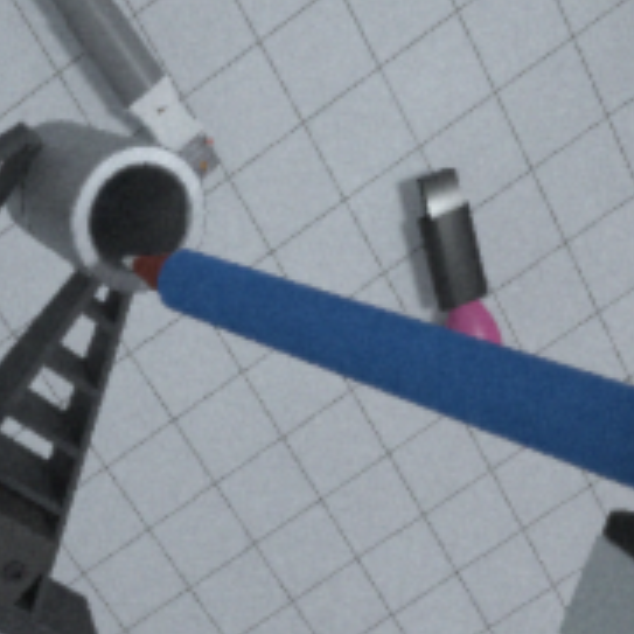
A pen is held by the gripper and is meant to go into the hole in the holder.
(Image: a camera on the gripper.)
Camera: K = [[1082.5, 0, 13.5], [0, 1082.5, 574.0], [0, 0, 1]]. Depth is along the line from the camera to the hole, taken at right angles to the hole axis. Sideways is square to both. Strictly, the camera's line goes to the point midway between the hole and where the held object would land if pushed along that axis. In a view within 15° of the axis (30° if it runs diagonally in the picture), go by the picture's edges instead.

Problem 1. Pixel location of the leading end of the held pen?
[124, 260]
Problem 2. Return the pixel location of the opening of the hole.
[140, 220]
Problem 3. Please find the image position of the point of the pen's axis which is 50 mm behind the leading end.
[401, 356]
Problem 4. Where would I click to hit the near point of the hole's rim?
[97, 197]
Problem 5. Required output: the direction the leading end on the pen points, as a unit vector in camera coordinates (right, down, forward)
[-0.47, -0.42, 0.78]
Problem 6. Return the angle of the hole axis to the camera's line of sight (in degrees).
21 degrees
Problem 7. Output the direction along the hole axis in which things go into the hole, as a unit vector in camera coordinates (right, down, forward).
[-0.23, -0.44, 0.87]
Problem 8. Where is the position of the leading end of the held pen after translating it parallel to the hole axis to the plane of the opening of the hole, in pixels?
[124, 260]
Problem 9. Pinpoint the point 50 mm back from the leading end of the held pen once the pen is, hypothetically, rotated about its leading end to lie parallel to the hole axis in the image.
[290, 356]
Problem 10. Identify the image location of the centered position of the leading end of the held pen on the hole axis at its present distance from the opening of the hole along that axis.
[141, 221]
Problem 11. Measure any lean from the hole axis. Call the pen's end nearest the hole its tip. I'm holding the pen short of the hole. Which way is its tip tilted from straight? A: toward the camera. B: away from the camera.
A
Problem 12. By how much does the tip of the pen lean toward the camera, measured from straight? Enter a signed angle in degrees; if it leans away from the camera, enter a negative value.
14°
